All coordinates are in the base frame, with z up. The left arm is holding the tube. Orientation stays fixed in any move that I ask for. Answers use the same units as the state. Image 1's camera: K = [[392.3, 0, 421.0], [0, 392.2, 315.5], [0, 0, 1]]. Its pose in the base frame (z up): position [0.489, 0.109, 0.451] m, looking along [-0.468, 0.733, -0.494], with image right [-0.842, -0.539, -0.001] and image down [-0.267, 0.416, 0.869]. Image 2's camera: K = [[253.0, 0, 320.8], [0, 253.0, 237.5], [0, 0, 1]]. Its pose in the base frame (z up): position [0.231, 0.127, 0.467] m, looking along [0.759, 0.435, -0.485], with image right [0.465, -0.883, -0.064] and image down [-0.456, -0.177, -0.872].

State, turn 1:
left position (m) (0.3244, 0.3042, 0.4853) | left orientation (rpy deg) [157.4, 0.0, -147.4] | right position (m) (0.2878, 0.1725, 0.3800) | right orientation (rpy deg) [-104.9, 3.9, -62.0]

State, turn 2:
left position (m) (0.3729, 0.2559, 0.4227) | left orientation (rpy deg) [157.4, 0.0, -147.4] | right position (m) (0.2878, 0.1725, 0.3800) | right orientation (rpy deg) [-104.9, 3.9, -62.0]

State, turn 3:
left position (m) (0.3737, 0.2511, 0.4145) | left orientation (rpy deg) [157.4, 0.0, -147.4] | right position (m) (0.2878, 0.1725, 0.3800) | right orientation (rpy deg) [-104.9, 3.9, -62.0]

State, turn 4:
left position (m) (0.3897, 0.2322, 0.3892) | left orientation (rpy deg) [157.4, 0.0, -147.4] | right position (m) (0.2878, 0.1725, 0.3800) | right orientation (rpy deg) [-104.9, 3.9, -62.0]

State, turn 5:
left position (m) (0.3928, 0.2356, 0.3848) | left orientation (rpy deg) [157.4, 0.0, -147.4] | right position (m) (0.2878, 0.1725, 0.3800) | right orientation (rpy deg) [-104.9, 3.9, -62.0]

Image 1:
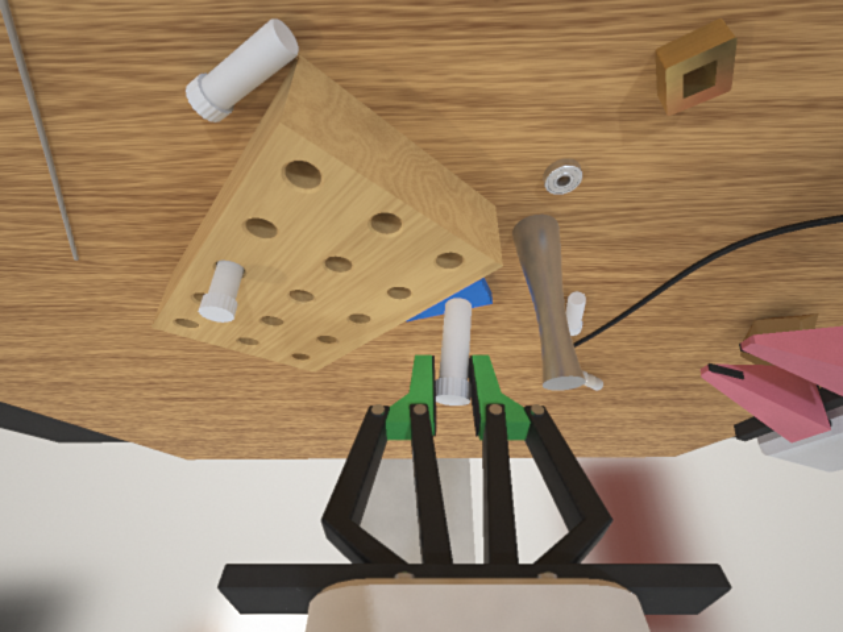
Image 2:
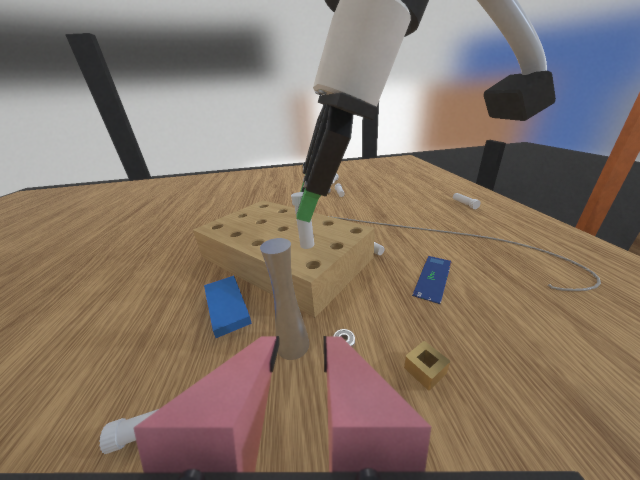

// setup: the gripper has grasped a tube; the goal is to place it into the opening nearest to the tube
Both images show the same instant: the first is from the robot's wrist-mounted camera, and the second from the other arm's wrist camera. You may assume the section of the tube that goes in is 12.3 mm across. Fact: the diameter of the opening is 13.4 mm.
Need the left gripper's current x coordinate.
0.3928 m
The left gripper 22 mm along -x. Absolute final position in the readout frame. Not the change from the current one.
(0.3708, 0.2356, 0.3848)
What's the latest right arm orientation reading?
[-104.9, 3.9, -62.0]
